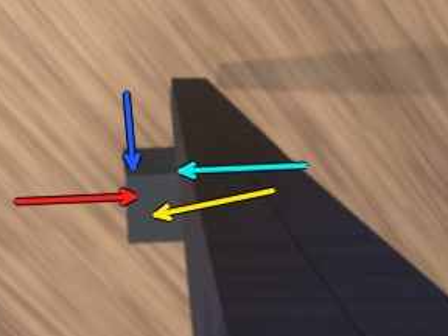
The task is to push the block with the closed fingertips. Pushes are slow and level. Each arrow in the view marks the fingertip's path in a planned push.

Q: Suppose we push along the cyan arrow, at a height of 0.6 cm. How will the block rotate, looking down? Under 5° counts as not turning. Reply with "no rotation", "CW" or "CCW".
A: CCW
